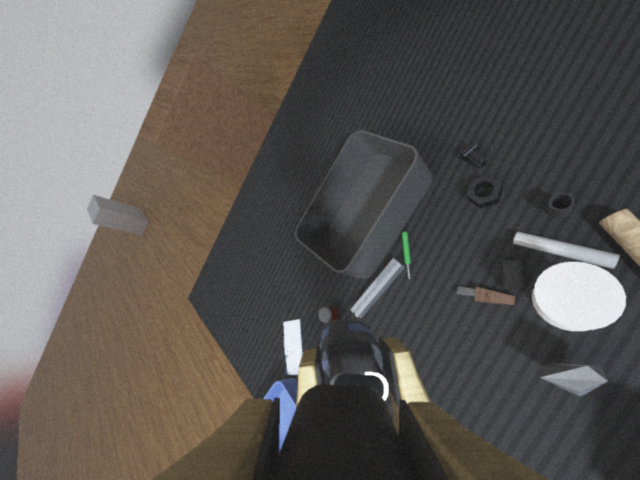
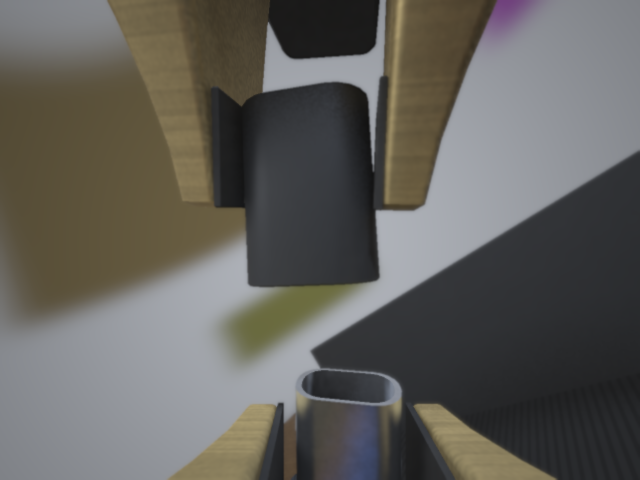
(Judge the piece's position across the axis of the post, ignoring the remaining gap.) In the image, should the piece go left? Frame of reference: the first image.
No

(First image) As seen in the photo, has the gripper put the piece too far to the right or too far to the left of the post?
It has put it too far to the left.

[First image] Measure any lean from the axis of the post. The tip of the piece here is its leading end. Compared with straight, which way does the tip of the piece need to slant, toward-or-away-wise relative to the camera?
Toward the camera

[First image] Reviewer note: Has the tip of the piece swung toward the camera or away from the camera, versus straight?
The tip has swung 6.2° away from the camera.

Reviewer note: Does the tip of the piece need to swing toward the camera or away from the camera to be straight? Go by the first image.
The tip needs to swing 6.2° toward the camera.

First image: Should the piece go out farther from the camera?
Yes

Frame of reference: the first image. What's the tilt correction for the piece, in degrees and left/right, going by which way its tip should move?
2.4° left
